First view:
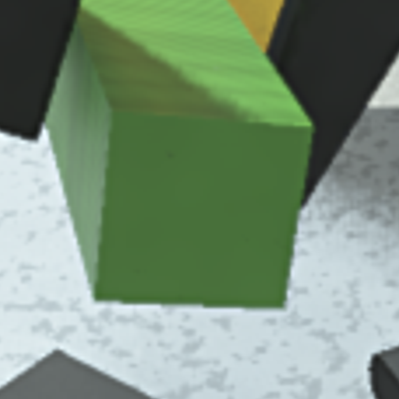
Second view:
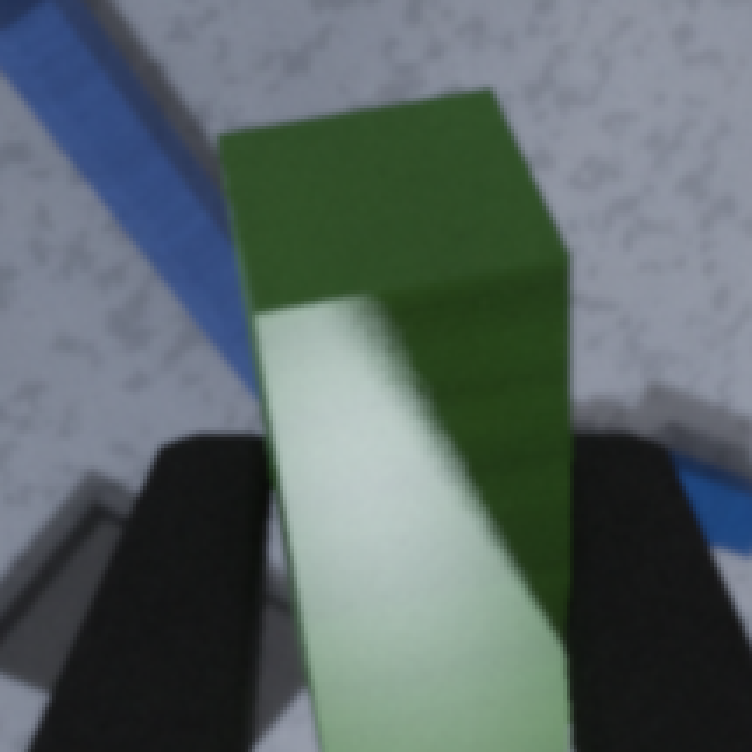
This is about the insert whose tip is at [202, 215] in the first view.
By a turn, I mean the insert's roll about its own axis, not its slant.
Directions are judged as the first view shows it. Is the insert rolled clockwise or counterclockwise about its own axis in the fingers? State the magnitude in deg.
12.4° counterclockwise
